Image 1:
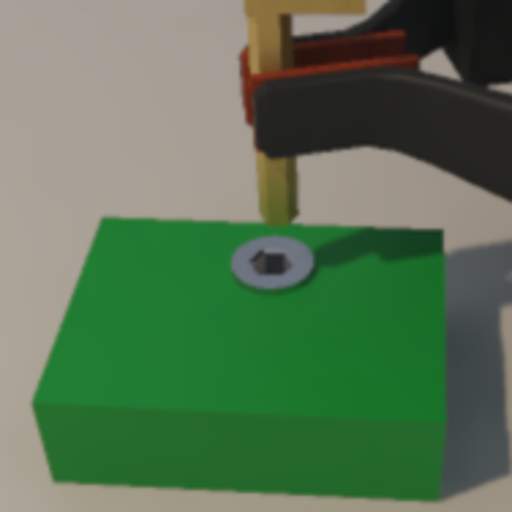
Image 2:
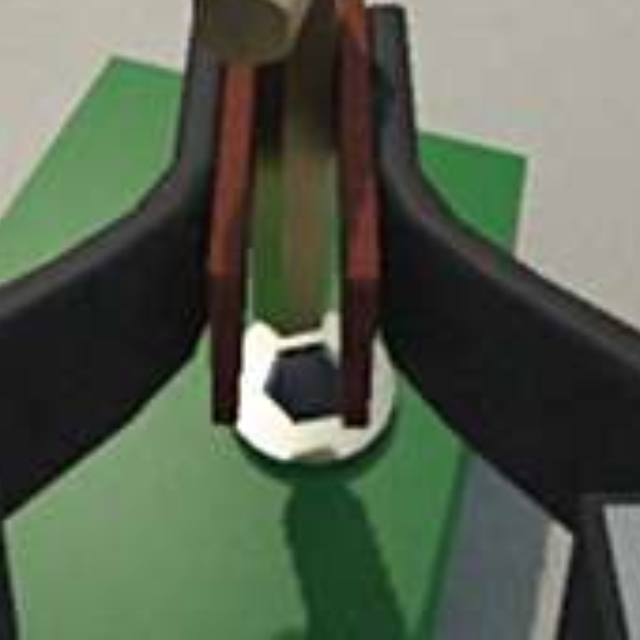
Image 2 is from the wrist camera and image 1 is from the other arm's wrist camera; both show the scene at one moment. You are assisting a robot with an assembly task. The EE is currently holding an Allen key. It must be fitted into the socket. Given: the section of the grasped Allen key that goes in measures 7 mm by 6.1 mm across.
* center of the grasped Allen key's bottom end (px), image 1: (279, 217)
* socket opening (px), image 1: (272, 261)
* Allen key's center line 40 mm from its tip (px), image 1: (268, 8)
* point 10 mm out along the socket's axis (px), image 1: (270, 218)
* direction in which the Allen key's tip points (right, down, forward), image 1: [0.01, 0.75, 0.66]
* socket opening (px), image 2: (309, 381)
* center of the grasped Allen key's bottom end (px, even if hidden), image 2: (292, 308)
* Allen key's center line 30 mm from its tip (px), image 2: (298, 31)
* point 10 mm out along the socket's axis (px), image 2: (312, 304)
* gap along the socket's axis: 1.12 cm
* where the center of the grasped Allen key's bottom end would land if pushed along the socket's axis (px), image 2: (290, 395)
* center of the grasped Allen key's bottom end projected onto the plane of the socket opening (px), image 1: (281, 266)
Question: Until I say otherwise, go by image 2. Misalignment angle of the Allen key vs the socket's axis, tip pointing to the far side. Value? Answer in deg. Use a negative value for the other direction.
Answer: 0
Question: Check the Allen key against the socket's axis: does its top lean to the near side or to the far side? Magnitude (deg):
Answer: 0°
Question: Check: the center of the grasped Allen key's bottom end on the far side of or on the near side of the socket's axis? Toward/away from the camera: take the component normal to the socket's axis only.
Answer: near side
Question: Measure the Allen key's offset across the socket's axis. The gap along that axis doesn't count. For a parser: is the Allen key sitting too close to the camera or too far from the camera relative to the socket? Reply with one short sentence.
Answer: It is too close to the camera.
